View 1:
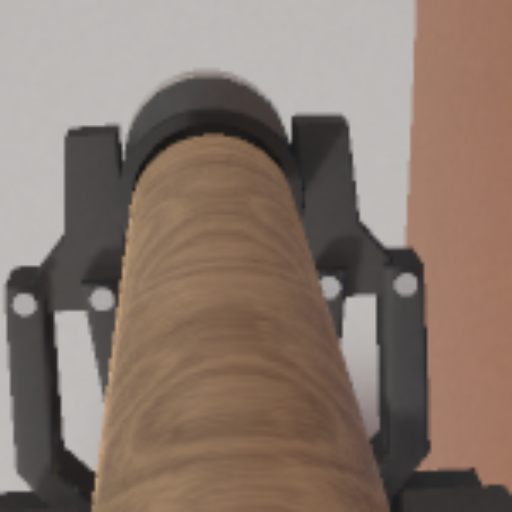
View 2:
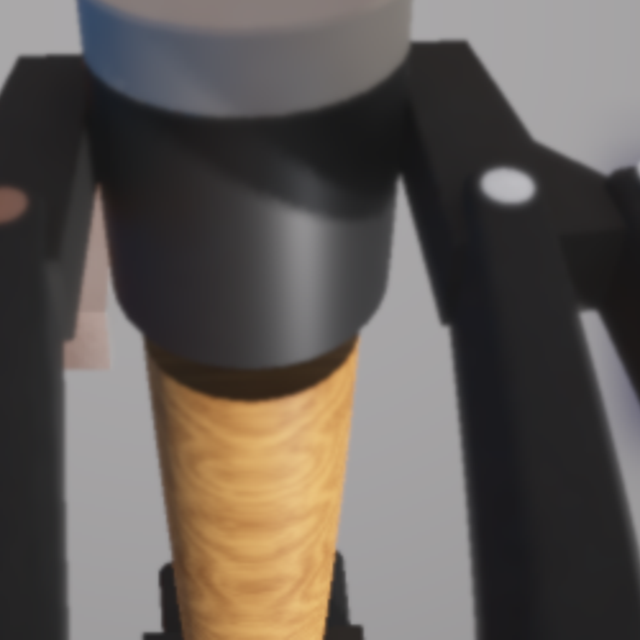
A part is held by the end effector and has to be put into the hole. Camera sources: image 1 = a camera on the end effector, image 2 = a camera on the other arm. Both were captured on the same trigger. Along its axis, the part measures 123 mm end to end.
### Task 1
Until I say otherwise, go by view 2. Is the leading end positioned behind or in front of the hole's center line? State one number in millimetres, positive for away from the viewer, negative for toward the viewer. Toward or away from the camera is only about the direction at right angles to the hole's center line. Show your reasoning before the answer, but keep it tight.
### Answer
View 2: leading end at (250, 319), hole at (250, 268)
View 1: leading end at (212, 214), hole at (211, 200)
Let g be the gap along the axis, d the offset away from view 2's camera, and s the offset to the right in view 2
s ≈ 0.0 mm
In view 2 it looks 6.5 mm out along the axis: 0.75 g - 0.67 d = 6.5
In view 1 it looks 2.4 mm out along the axis: 0.28 g - 0.96 d - 0.01 s = 2.4
Solving: g = 8.7 mm, d = 0.0 mm
So: 0.0
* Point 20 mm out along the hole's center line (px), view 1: (214, 234)
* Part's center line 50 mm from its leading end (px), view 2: (252, 527)
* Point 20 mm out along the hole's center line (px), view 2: (251, 378)
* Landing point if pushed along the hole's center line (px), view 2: (250, 268)
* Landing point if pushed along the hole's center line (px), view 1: (211, 200)
